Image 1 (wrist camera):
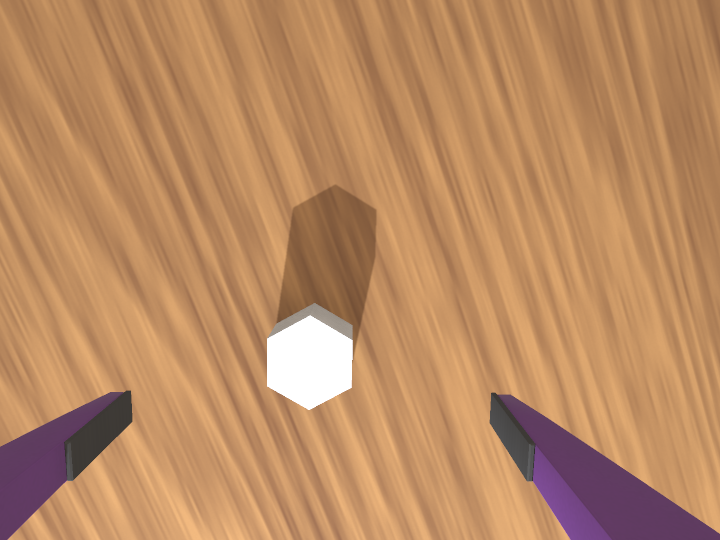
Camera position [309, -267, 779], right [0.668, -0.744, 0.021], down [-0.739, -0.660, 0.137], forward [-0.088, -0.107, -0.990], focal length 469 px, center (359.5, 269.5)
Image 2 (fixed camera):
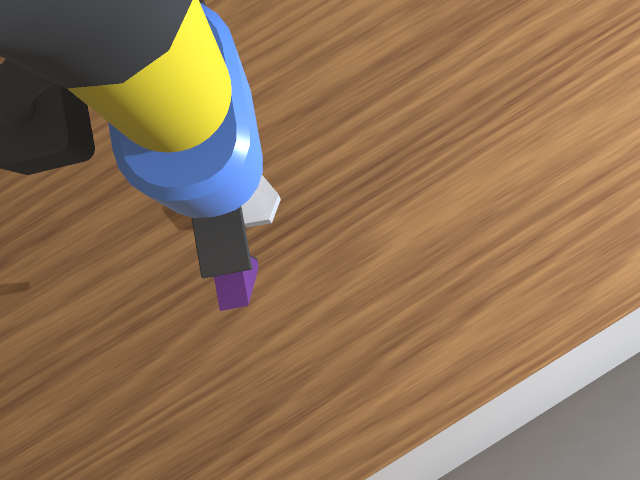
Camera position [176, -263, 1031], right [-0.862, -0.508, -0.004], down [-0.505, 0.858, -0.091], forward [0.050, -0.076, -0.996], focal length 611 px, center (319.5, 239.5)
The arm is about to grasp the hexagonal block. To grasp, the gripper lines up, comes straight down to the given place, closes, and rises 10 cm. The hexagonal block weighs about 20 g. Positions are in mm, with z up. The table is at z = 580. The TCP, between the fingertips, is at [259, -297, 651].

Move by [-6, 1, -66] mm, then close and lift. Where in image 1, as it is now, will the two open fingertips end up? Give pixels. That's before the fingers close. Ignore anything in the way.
[193, 347] and [434, 349]

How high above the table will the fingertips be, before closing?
5 mm

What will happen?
It's held firmly, and lifts cleanly.
